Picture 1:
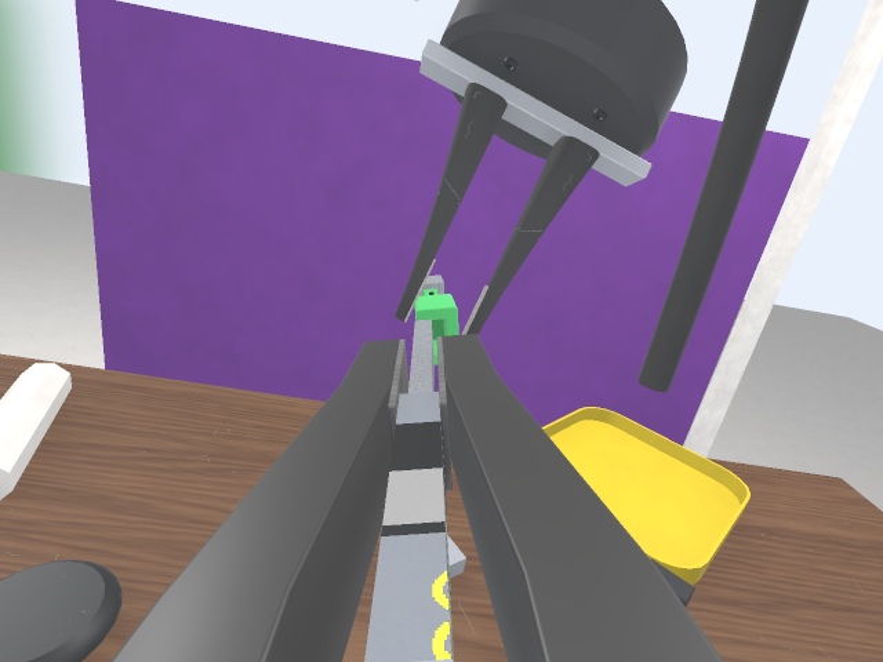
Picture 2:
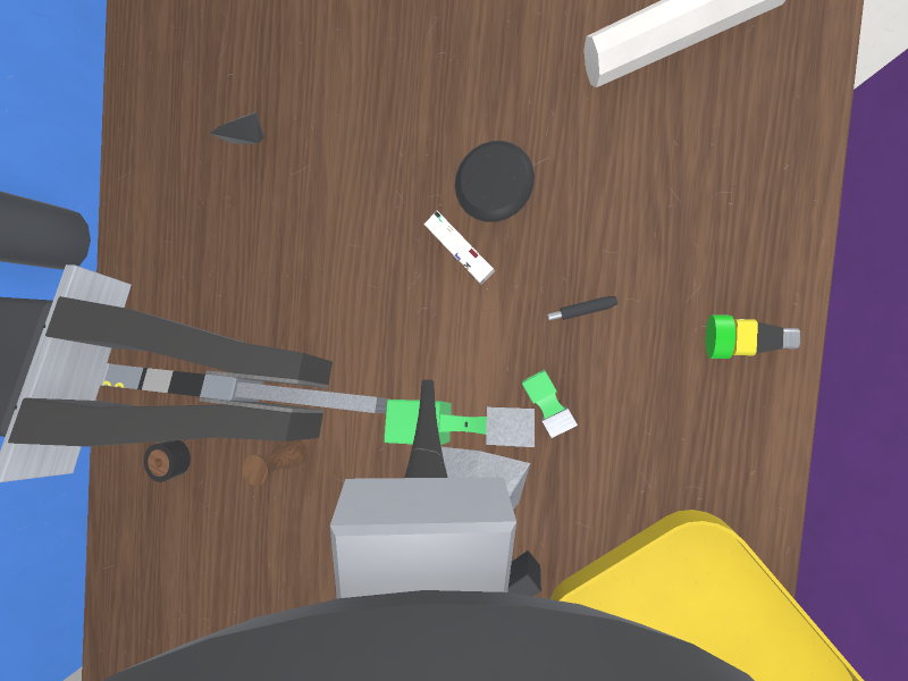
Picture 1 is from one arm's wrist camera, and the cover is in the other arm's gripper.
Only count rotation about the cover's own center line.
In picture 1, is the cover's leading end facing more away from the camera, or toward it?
toward

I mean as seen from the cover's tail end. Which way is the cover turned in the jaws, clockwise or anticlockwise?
clockwise

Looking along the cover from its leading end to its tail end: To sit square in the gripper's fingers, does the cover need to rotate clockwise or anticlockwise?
clockwise
